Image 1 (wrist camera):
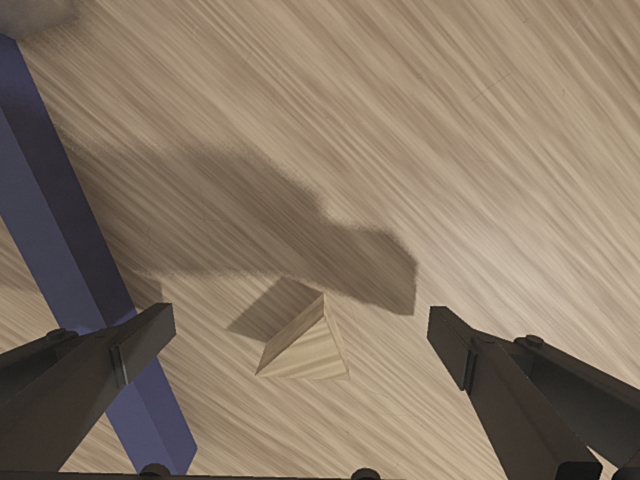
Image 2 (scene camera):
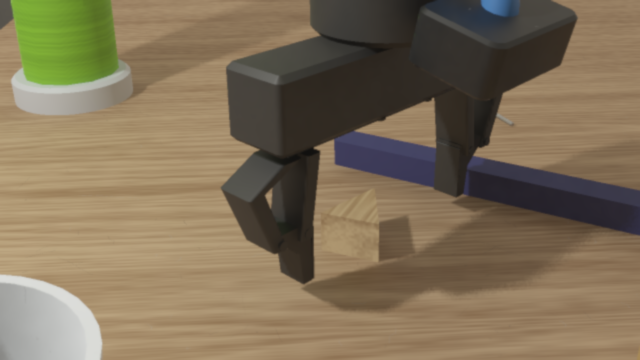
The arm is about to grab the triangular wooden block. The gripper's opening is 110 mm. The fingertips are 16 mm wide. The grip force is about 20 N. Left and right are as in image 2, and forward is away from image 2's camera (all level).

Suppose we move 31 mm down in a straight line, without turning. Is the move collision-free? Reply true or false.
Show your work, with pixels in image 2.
Path of the gripper's tip: (380, 229) to (378, 280)
Height above the table: 12 mm to -19 mm
After 12 mm, a finger hits the table at (455, 215).
Answer: false
